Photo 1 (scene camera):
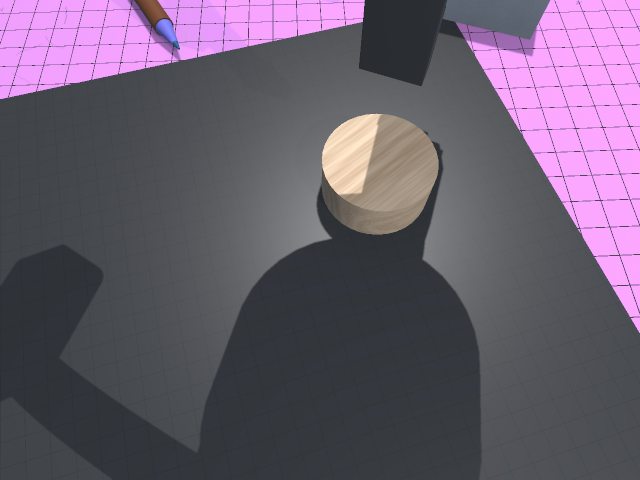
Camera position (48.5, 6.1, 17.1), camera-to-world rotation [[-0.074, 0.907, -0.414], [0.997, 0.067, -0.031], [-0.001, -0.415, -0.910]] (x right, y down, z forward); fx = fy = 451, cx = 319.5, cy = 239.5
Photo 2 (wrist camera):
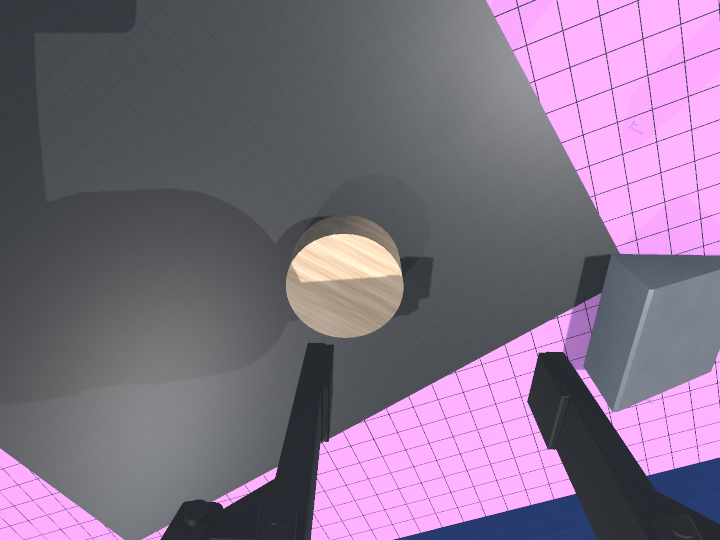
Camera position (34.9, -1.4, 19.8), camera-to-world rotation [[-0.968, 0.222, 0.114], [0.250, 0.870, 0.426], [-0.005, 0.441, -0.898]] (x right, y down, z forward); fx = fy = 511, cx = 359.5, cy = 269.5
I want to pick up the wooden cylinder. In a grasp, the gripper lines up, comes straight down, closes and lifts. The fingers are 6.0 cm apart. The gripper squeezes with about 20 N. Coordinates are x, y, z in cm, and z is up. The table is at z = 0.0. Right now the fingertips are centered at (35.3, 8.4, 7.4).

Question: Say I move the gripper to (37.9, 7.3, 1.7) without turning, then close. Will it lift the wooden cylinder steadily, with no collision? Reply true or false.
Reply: true
